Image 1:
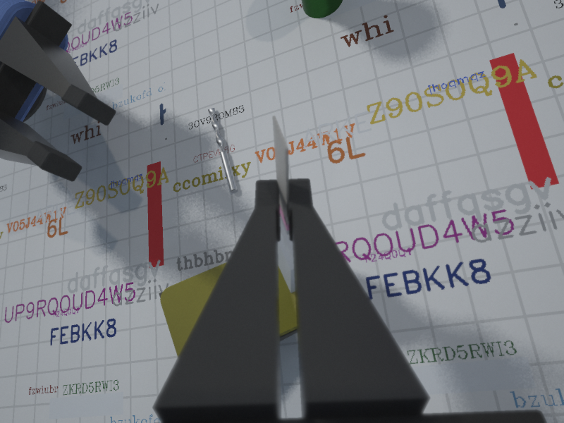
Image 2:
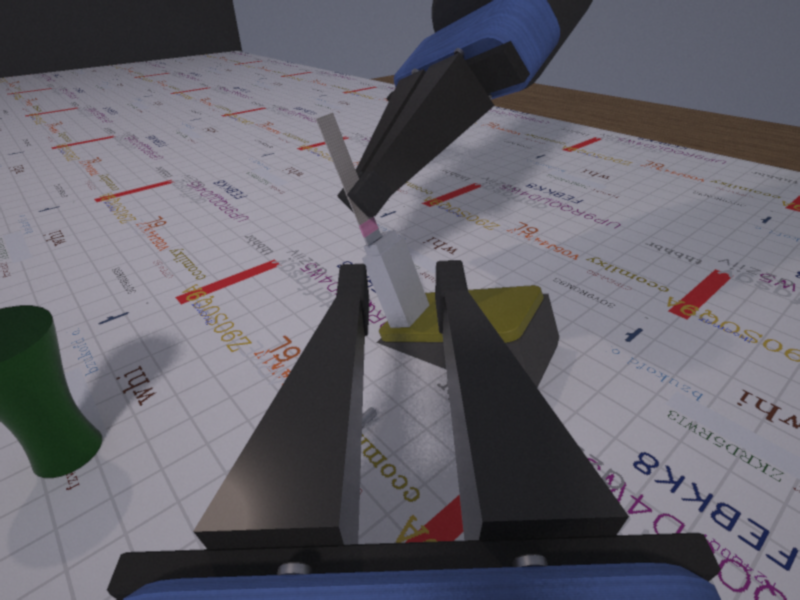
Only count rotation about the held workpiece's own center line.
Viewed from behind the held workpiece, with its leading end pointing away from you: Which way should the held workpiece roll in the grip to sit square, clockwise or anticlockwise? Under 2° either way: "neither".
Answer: clockwise
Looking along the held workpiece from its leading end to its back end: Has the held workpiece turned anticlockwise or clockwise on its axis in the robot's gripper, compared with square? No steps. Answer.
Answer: clockwise
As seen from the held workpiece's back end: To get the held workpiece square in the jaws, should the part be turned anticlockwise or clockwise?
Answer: clockwise
